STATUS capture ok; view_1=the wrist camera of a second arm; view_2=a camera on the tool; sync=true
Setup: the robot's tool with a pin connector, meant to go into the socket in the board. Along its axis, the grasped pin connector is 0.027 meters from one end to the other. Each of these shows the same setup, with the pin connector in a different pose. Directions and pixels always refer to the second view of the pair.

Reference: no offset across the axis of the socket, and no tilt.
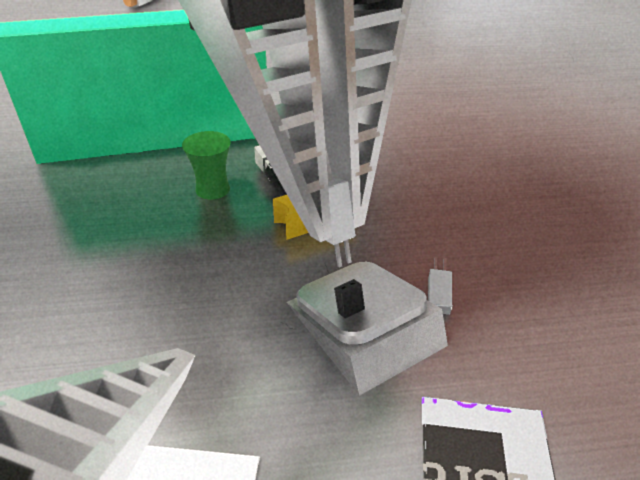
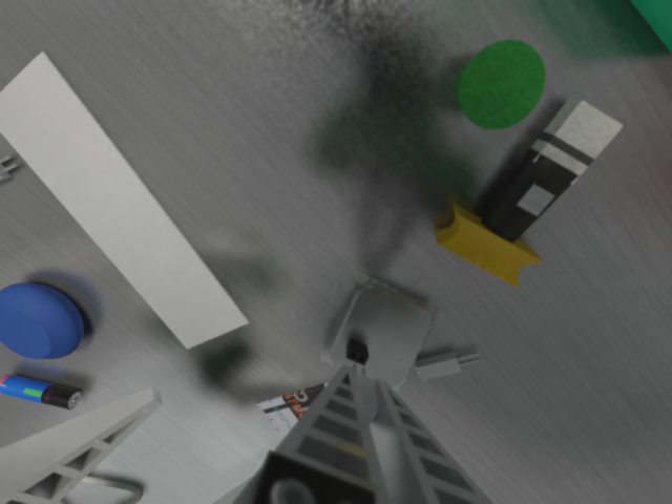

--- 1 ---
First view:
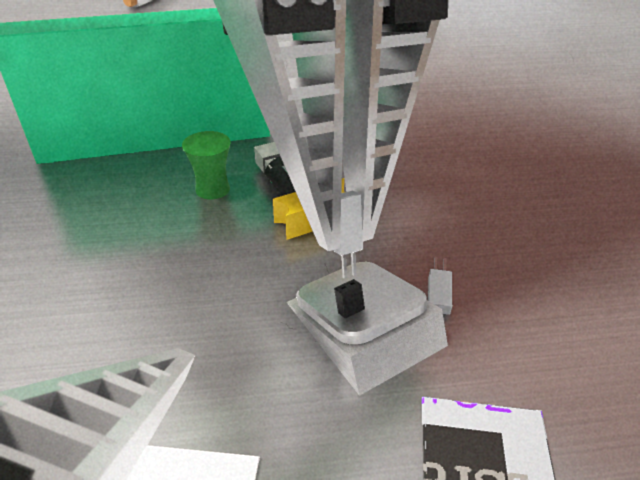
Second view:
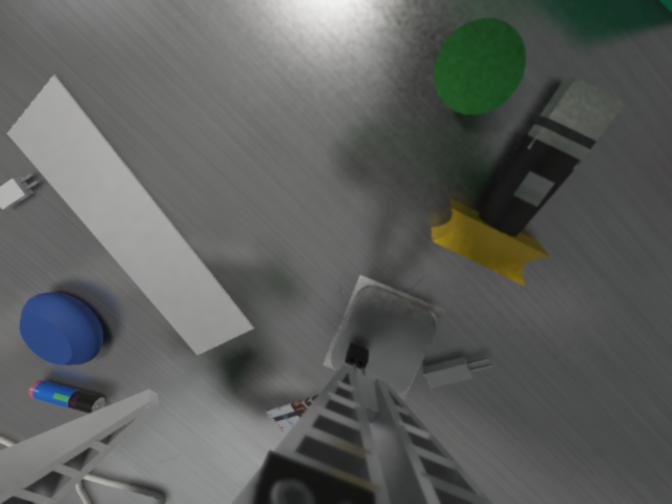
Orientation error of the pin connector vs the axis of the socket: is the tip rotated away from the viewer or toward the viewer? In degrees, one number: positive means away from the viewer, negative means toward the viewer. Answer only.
-1
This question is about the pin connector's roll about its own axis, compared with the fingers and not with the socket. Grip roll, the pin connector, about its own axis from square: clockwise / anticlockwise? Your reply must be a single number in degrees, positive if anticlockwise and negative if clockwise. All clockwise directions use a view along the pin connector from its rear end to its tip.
0
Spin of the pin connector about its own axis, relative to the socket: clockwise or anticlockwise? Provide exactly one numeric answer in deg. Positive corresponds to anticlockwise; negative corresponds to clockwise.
-2
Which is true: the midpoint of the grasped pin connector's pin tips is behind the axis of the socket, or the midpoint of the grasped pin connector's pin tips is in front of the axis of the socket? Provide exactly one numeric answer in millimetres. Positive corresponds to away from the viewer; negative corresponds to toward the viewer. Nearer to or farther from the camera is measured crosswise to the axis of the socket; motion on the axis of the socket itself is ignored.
0.5
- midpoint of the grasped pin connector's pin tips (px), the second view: [358, 367]
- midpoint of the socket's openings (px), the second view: [356, 361]
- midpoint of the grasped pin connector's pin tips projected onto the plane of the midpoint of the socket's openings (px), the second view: [358, 363]
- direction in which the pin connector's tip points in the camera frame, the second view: [0.02, -0.16, 0.99]
